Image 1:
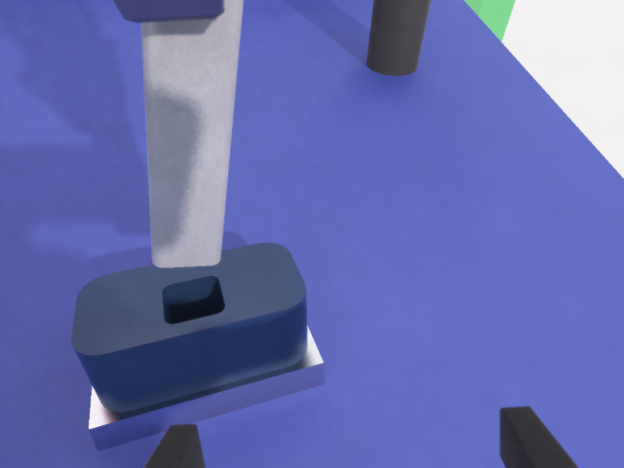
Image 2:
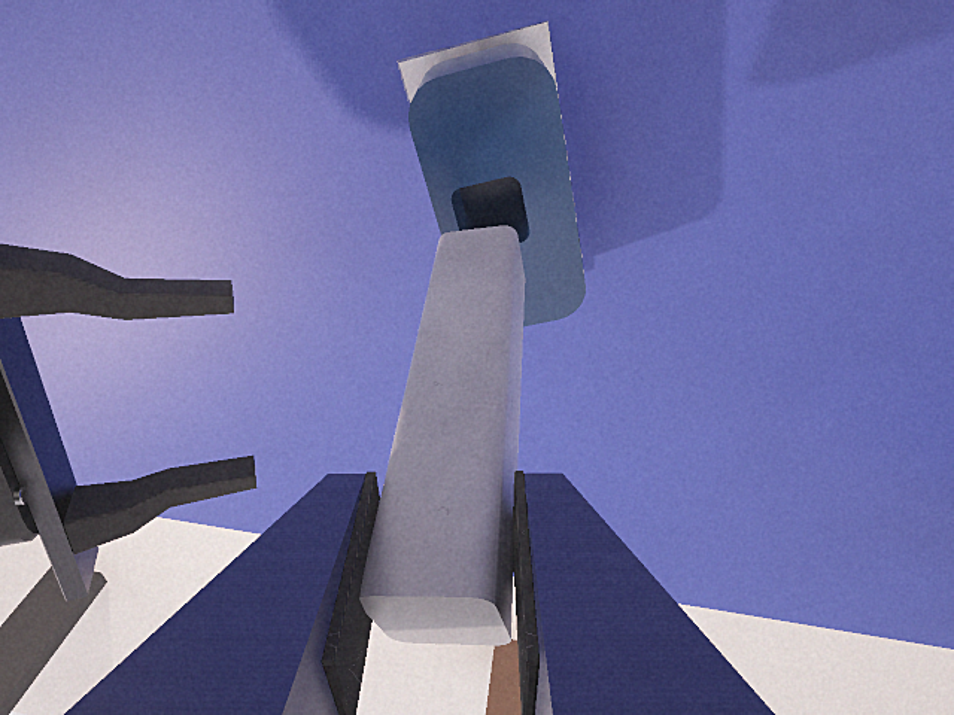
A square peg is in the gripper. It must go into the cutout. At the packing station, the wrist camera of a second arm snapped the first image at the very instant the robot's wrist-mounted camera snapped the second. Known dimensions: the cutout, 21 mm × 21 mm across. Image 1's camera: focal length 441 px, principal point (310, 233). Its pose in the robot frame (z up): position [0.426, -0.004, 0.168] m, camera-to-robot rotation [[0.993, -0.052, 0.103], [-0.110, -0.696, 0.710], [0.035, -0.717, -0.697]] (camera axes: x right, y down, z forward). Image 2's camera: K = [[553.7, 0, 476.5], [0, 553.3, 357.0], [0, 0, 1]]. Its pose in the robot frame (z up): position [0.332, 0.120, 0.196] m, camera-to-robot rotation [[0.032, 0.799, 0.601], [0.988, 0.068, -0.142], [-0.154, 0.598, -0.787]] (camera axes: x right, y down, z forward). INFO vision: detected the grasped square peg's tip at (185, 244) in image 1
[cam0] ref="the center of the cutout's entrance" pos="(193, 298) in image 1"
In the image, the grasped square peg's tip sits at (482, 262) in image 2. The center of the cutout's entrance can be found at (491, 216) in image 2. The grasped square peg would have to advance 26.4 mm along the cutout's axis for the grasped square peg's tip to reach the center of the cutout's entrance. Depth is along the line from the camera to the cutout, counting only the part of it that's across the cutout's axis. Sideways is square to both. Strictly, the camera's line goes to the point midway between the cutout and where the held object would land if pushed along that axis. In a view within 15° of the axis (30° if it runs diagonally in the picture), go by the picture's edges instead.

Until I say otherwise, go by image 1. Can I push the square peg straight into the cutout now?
Not yet. Swing the square peg's back end 10° left and 8° farther from the camera, pivoting on its tip. Twist it 3° counterclockwise, as seen from its back end. Shift the square peg 1.7 mm left and 3.1 mm farther from the camera. Then guide it straight in.
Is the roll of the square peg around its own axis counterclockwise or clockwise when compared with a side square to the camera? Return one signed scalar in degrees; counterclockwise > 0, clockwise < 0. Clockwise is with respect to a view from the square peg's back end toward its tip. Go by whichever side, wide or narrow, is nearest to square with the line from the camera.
4
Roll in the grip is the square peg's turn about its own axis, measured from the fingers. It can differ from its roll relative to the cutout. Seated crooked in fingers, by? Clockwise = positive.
-10°
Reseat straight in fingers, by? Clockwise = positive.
+10°
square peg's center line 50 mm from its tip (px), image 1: (188, 96)
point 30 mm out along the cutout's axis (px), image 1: (177, 231)
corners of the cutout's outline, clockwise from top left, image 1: (161, 286), (217, 274), (226, 311), (164, 326)
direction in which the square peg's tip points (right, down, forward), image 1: [-0.19, 0.76, 0.62]
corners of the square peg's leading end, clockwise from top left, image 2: (435, 233), (515, 223), (526, 288), (453, 295)
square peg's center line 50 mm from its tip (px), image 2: (463, 411)
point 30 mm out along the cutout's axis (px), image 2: (493, 259)
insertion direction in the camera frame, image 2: [0.00, -0.58, 0.82]
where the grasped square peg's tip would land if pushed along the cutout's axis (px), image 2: (482, 224)
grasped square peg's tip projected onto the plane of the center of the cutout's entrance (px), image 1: (199, 303)
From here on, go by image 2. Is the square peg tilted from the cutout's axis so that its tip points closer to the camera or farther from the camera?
closer
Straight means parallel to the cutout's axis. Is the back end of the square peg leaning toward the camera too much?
No
